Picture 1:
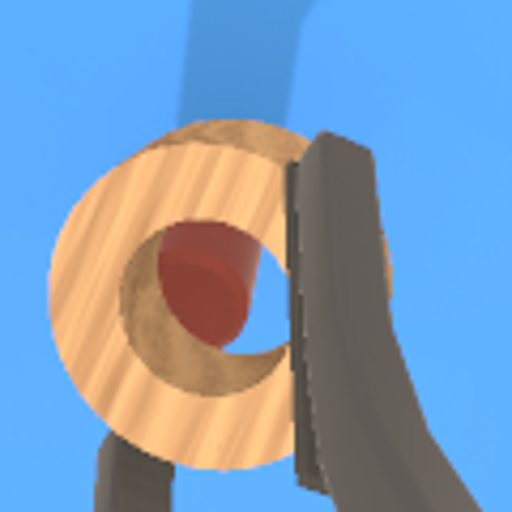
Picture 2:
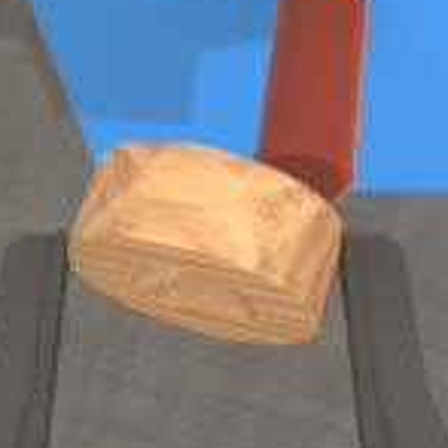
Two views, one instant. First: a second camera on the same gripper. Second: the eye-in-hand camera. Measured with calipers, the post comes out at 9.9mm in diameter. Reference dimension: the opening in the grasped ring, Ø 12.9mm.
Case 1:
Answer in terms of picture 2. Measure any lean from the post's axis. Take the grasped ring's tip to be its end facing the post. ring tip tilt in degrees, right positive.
7.9
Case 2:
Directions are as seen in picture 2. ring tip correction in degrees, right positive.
-7.9
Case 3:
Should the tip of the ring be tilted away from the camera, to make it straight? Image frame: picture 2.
Yes
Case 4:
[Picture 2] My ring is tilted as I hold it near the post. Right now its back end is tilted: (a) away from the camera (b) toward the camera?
a
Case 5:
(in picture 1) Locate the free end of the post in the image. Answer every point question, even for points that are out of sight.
[187, 307]
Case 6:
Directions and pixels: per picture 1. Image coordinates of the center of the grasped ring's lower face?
[238, 271]
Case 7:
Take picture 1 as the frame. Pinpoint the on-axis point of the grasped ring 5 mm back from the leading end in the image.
[222, 290]
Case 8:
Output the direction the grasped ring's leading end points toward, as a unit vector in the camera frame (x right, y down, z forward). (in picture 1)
[0.25, -0.10, 0.96]
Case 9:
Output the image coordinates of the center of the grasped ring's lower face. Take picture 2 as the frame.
[219, 197]
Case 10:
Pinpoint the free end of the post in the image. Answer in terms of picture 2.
[301, 179]
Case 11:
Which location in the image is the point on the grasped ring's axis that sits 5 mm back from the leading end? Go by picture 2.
[204, 246]
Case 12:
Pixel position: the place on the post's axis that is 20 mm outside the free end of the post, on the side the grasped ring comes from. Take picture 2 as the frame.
[280, 369]
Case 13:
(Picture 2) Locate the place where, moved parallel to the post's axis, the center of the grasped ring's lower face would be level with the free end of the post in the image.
[224, 164]
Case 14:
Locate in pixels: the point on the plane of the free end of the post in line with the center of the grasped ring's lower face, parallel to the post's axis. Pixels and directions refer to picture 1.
[244, 245]
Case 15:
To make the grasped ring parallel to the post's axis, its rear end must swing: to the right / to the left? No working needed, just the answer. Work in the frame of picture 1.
right
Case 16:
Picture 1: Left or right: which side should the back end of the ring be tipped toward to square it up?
Right
